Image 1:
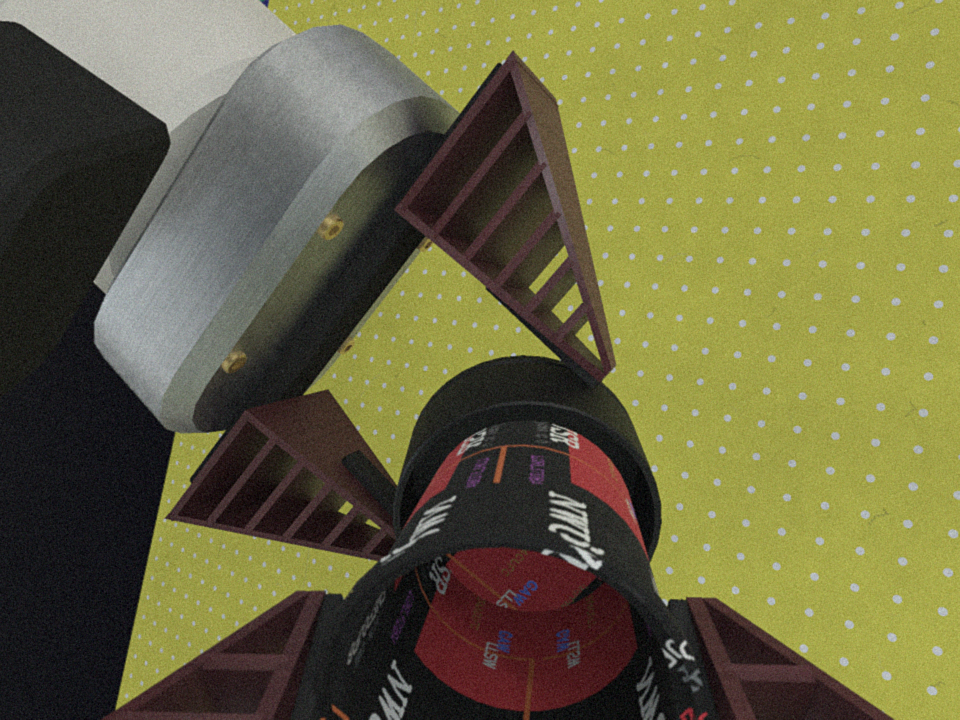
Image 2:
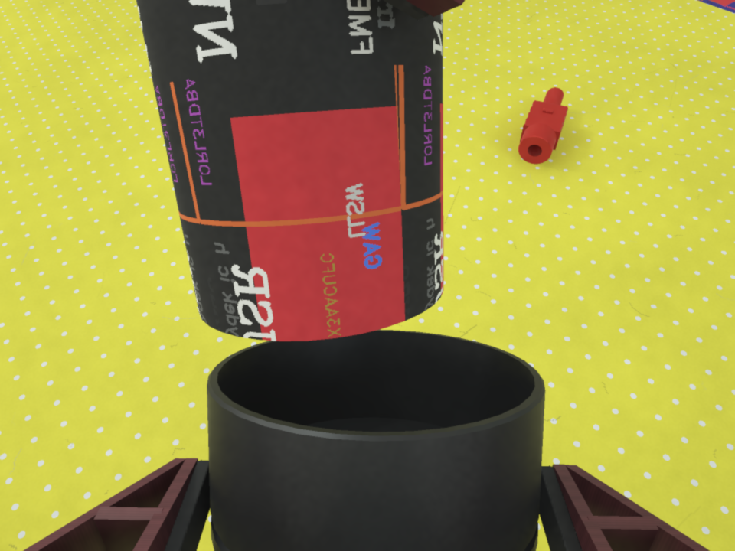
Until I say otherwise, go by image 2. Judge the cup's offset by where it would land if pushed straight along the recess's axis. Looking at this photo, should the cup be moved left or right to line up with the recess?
It should be moved right.

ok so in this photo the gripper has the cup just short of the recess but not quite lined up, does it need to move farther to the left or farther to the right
farther to the right

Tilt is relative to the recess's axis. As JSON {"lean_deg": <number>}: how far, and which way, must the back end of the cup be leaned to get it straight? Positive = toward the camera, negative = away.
{"lean_deg": -9.6}

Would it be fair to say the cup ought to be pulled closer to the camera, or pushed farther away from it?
pushed

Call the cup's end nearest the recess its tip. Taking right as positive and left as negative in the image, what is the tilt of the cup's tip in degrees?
4.7°
